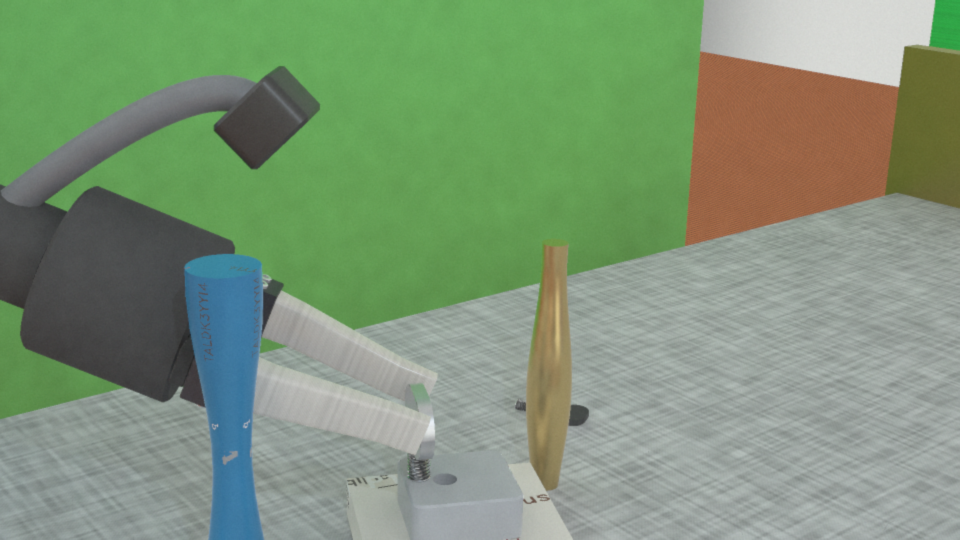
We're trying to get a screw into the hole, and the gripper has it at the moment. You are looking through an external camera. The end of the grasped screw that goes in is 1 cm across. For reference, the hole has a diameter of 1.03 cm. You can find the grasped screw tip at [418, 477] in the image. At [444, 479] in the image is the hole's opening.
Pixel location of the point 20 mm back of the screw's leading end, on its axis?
[419, 434]

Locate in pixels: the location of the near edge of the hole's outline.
[444, 485]

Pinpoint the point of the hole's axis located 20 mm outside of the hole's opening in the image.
[445, 436]

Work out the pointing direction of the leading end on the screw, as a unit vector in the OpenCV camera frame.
[-0.02, 0.95, 0.32]

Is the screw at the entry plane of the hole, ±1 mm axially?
Yes

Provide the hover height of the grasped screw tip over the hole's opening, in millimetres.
0

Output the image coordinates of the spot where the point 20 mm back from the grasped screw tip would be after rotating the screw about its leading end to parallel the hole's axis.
[419, 434]

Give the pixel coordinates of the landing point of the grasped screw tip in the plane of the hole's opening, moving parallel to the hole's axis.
[418, 477]

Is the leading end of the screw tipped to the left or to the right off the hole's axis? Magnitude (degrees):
0 degrees

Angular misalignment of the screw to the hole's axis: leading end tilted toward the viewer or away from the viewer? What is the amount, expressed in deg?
0 degrees

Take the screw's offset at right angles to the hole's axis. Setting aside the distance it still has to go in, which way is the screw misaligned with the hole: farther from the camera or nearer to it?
Farther

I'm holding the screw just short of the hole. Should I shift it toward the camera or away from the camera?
I should shift it toward the camera.

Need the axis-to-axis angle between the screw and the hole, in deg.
0
